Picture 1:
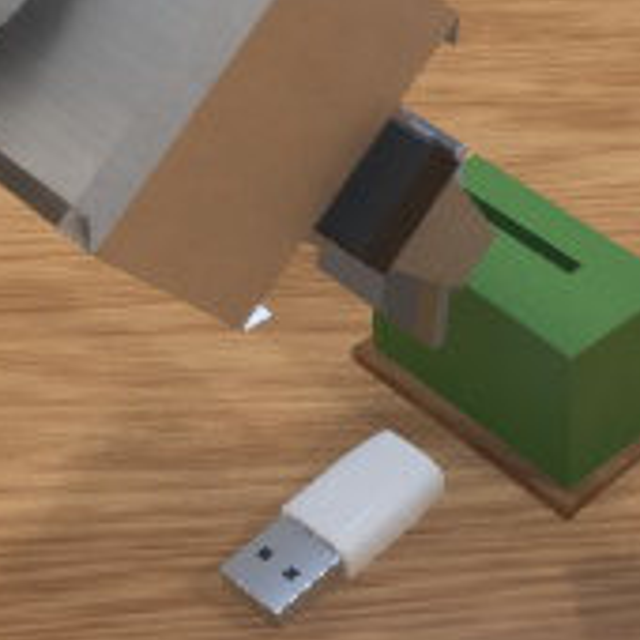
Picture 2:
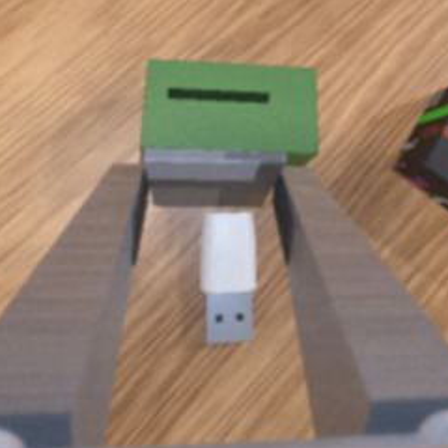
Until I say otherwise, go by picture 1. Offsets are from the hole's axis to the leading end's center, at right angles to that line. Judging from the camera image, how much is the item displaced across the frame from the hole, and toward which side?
19.7 mm toward the left
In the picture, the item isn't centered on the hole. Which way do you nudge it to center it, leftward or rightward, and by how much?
Rightward, 19.7 mm
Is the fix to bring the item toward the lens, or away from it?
Away from the lens, 15.7 mm.
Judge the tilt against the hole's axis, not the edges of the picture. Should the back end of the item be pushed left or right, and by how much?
Left, 7°
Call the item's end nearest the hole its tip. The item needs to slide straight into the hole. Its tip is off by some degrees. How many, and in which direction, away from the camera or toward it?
6 degrees, toward the camera.
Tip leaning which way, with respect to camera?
Toward the camera.
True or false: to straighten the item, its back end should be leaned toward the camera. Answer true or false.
true
